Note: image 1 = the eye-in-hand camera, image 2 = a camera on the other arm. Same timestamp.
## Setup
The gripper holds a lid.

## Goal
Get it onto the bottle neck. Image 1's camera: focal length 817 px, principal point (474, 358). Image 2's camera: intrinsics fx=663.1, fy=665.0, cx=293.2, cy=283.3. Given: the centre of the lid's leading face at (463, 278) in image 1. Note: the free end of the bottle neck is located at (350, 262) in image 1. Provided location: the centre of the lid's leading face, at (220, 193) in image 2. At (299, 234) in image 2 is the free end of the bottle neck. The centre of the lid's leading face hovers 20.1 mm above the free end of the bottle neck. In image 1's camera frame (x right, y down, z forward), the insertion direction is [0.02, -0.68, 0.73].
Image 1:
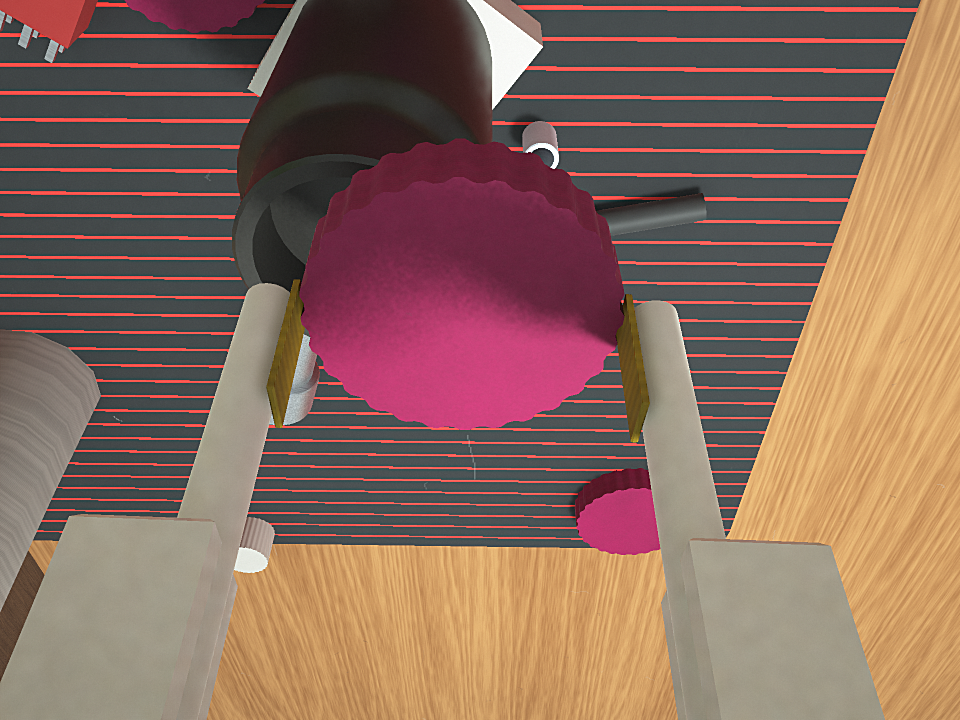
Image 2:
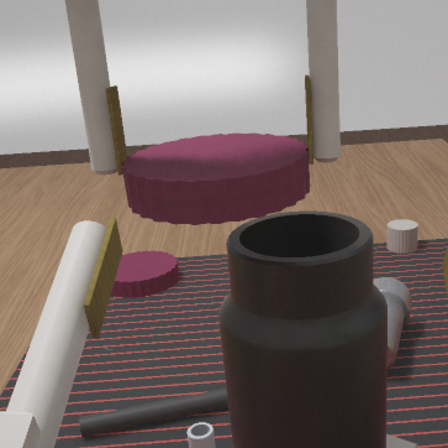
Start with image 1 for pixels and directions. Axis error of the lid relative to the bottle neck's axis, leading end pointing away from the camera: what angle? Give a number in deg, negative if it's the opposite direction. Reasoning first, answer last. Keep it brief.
Leading end at (463, 278)
10 mm back along its center line: (462, 311)
If it were straight, that would be at (461, 312)
The difference has a component of 0.3 px towards the camera
At about 4.31 px/mm, that's 0.3 / 4.31 = 0.1 mm
Its back end leans asin(0.1 / 10) = 1° that way, so its leading end points away from the camera
Answer: +1

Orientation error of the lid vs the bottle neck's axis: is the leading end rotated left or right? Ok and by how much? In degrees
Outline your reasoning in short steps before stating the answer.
Leading end at (463, 278)
10 mm back along its center line: (462, 311)
If it were straight, that would be at (461, 312)
The difference has a component of 0.6 px right
At about 5.54 px/mm, that's 0.6 / 5.54 = 0.1 mm
Its back end leans asin(0.1 / 10) = 1° that way, so its leading end points left
Answer: Left, 1 deg

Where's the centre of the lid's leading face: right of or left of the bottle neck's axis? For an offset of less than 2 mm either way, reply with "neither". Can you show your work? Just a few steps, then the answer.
Leading end at (463, 278), bottle neck at (350, 262)
Gap along the axis ≈ 20.1 mm
Pushed straight on, it lands at (465, 219)
Its miss has a component of 108.9 px right
Scale that way ≈ 4.74 px/mm
Offset = 108.9 / 4.74 = 23.0 mm
Answer: Right

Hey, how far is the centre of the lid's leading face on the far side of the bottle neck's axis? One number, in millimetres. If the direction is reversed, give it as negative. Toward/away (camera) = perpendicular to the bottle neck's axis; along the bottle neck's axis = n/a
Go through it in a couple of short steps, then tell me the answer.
Image 1: leading end at (463, 278), bottle neck at (350, 262)
Image 2: leading end at (220, 193), bottle neck at (299, 234)
Let g be the gap along the axis, d the offset away from image 1's camera, and s the offset to the right in image 1
s ≈ 23.0 mm
In image 1 it looks -1.9 mm out along the axis: 0.6 g + 0.79 d - 0.08 s = -1.9
In image 2 it looks 14.2 mm out along the axis: 0.93 g + 0.35 d + 0.04 s = 14.2
Solving: g = 20.0 mm, d = -15.3 mm
Answer: -15.3

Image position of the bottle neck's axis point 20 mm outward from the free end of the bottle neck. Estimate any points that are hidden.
(337, 322)

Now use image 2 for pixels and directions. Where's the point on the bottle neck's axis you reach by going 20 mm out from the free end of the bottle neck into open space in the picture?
(296, 178)

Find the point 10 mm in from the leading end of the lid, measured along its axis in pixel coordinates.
(216, 162)

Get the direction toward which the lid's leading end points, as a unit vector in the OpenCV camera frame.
[0.06, 0.90, 0.43]

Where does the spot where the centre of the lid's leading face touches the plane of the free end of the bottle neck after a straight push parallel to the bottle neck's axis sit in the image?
(226, 251)
